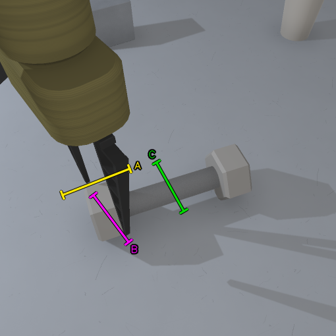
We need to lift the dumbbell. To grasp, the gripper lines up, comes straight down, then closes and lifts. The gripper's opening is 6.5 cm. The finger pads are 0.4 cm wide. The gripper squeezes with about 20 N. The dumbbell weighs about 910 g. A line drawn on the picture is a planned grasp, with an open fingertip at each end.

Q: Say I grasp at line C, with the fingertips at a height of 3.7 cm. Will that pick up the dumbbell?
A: No.
